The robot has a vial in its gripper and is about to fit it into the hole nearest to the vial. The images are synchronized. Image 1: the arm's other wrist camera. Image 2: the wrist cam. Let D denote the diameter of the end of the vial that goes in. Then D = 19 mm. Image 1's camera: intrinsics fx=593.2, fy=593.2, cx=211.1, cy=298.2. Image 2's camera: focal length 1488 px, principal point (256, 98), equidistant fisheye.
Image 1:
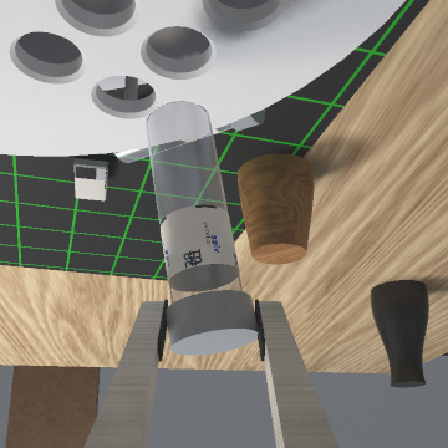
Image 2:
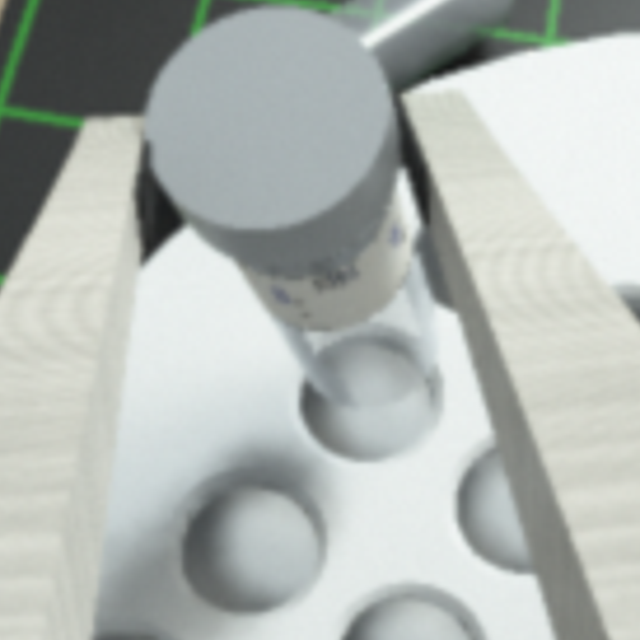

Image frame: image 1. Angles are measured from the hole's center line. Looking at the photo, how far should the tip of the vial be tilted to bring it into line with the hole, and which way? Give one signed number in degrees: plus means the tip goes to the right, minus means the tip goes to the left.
9°
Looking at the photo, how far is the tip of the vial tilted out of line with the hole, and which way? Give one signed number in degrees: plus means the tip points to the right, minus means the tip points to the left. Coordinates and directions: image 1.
-9°
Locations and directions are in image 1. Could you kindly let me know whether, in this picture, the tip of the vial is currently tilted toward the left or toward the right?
The tip is tilted toward the left.
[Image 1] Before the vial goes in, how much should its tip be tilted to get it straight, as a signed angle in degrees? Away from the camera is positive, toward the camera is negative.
-2°
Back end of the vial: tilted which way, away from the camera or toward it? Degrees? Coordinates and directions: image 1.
Toward the camera, 2°
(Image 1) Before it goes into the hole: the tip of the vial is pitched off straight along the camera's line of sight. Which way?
Away from the lens
